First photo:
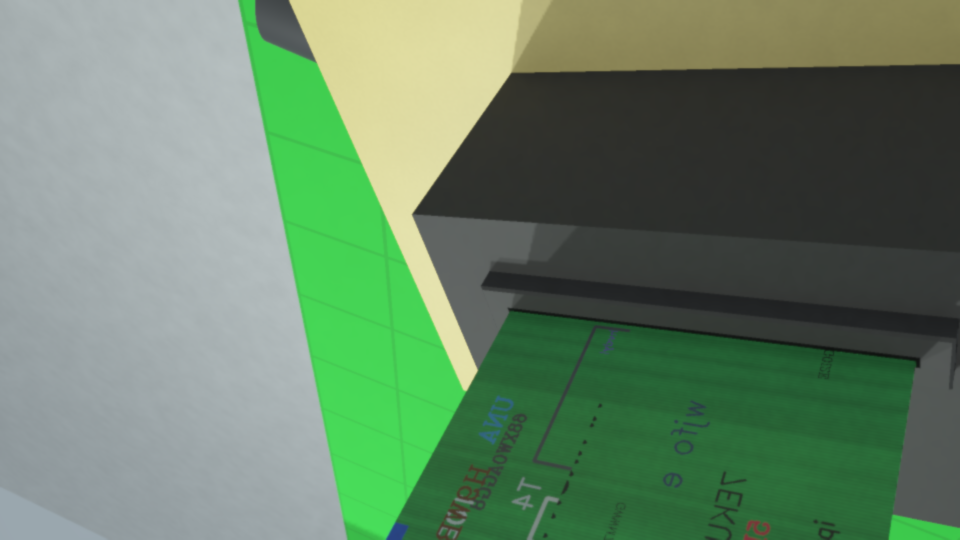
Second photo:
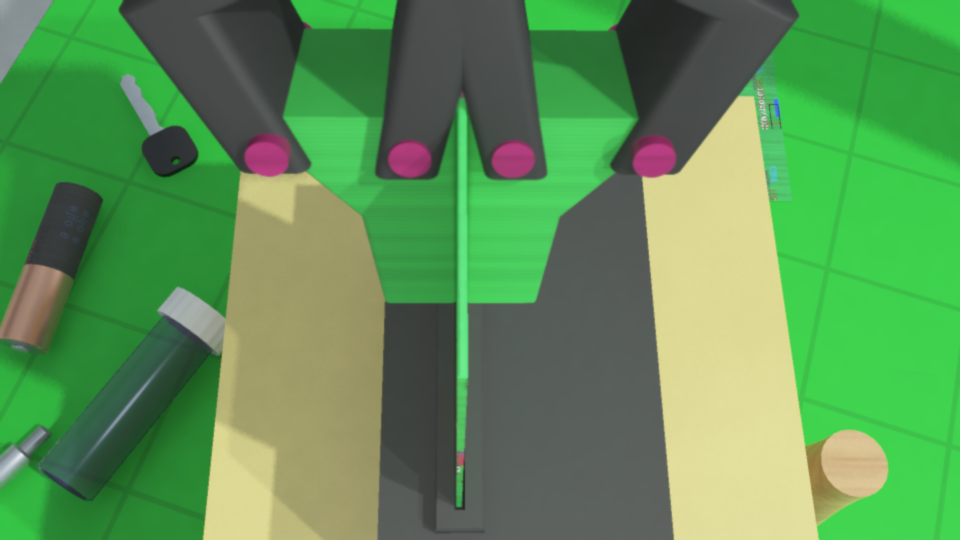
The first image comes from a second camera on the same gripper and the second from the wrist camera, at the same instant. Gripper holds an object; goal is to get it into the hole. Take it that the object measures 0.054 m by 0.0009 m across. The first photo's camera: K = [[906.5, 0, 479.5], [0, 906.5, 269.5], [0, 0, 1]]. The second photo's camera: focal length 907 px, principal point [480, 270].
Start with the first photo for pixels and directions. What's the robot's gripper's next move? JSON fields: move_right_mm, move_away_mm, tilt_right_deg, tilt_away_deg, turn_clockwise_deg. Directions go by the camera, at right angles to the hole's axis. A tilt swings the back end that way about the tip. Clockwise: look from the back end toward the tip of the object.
{"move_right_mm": 0.1, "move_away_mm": 0.1, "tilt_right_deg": 0, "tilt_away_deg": 0, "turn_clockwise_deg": 0}
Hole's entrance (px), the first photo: [691, 334]
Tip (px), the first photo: [691, 334]
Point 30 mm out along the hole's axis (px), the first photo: [621, 527]
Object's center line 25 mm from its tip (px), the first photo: [634, 491]
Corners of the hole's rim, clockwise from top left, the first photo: [510, 307], [916, 357], [915, 367], [513, 316]
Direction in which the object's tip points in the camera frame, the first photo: [0.41, -0.68, 0.61]
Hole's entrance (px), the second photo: [459, 361]
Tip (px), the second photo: [458, 361]
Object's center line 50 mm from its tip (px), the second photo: [460, 258]
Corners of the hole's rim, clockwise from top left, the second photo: [454, 232], [463, 232], [464, 507], [454, 507]
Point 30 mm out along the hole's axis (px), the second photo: [460, 308]
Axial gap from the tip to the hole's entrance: 0.2 mm
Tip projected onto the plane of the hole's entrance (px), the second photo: [458, 361]
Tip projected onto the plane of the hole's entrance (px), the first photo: [691, 334]
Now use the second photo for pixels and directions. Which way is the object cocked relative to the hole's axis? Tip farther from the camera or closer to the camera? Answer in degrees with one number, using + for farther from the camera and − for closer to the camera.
0.0
